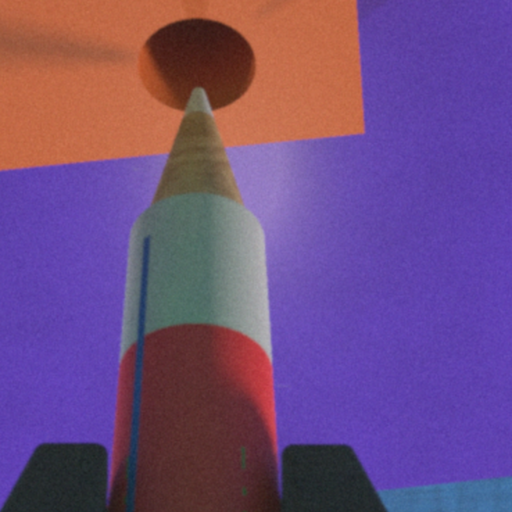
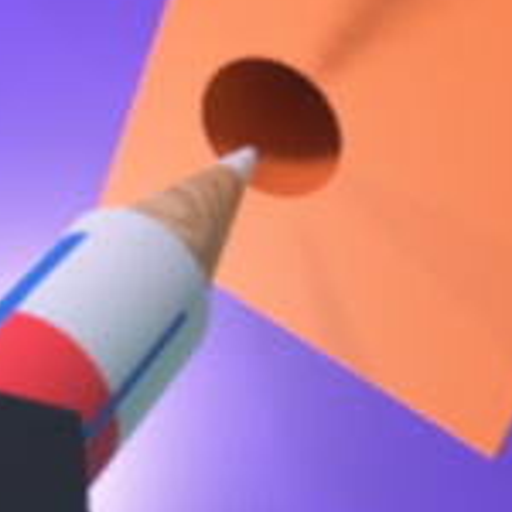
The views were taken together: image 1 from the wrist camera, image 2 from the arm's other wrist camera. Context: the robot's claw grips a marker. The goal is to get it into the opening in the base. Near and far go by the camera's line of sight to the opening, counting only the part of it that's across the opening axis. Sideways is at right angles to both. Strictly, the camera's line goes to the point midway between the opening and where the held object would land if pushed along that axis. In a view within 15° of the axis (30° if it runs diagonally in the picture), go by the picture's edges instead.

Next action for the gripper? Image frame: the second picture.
It's lined up and straight, so slide it straight in.
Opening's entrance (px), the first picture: (196, 66)
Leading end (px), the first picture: (198, 91)
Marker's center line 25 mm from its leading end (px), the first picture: (197, 202)
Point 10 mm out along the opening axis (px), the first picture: (196, 104)
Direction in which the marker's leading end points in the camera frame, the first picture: [0.00, -0.57, 0.82]
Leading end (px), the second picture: (249, 154)
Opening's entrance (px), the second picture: (269, 127)
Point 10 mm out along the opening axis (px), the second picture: (239, 161)
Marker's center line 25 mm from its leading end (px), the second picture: (164, 252)
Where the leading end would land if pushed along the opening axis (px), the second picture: (270, 130)
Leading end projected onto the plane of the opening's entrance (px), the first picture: (198, 65)

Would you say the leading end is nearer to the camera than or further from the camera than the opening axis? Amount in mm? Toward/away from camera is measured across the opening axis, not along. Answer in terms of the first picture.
0 mm

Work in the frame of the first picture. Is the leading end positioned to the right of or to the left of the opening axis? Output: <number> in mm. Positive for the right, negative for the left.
0
